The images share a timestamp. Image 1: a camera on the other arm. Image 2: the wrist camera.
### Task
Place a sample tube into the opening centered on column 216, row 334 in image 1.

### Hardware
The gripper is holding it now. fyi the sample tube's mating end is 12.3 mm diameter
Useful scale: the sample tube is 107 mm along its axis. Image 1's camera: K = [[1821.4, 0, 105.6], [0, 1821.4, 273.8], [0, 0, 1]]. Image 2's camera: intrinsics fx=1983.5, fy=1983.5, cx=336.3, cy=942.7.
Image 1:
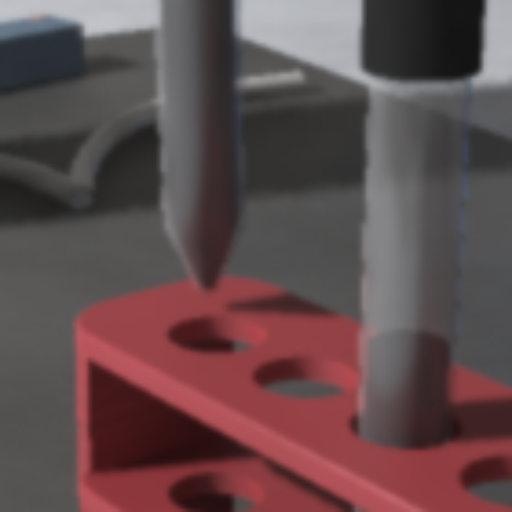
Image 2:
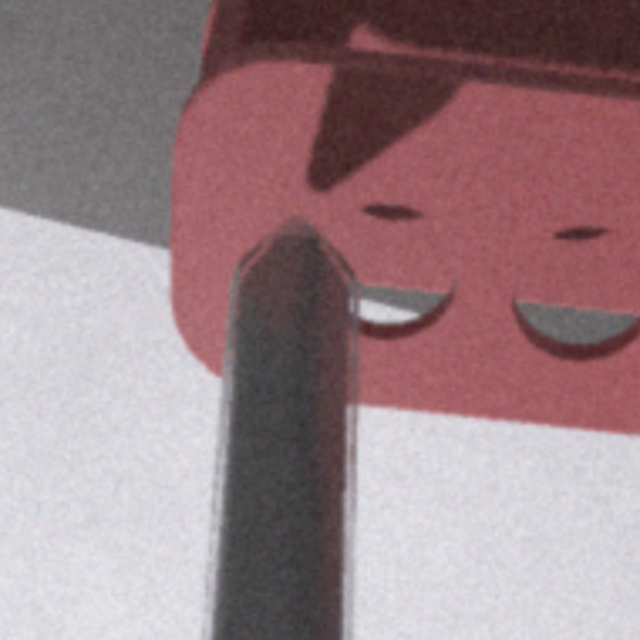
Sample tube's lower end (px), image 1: [207, 289]
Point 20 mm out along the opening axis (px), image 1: [217, 205]
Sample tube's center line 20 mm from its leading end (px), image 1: [203, 168]
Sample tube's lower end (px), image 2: [297, 229]
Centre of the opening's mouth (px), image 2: [386, 273]
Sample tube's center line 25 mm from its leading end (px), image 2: [290, 384]
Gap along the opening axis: 3.2 mm
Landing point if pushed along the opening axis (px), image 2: [300, 213]
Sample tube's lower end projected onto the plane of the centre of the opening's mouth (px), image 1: [207, 309]
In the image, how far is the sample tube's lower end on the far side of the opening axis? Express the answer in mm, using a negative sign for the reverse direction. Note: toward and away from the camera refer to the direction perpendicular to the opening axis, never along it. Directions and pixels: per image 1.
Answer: 10.4
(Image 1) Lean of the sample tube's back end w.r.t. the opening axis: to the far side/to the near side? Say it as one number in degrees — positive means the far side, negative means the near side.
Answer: -5.6
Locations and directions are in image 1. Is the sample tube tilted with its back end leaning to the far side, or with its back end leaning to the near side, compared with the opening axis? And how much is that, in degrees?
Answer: 5.6 degrees to the near side
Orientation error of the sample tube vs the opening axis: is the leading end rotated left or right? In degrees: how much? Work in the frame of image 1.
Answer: 2.1 degrees right
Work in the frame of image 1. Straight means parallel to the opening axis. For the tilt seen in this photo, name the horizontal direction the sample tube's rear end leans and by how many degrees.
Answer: Left, 2.1°
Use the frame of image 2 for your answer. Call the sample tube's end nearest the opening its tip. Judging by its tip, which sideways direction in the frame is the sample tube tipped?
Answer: Left
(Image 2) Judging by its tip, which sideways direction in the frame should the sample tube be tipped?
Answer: Right
